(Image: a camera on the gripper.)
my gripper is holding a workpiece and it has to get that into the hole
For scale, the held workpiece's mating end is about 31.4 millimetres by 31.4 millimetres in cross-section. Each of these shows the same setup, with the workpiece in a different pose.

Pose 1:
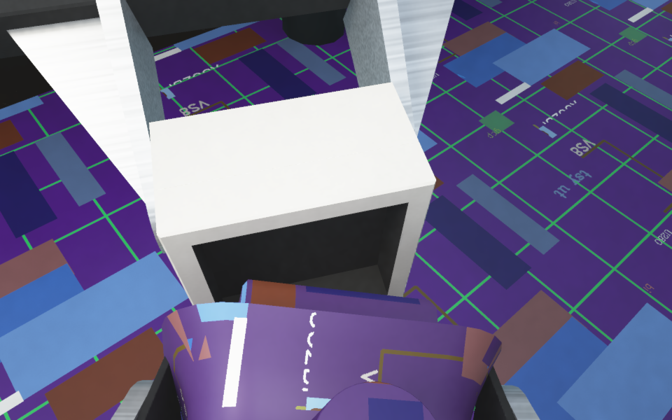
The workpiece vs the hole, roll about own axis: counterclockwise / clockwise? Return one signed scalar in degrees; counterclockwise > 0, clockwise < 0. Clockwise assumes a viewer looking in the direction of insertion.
-13
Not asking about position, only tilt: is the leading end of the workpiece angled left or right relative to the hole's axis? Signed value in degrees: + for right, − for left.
+14
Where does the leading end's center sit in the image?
(321, 324)

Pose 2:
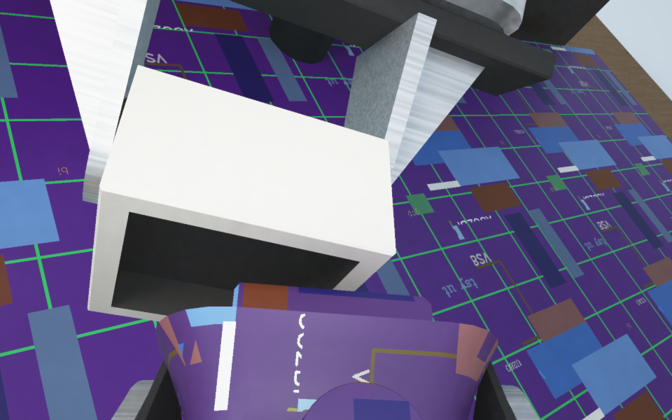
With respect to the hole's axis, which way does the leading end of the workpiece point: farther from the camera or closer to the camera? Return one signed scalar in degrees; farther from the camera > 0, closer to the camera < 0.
0
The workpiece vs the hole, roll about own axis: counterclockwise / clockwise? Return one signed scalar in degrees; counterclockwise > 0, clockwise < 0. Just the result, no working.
+12
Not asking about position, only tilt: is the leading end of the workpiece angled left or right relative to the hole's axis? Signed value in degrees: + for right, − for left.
-1
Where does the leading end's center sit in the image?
(318, 324)
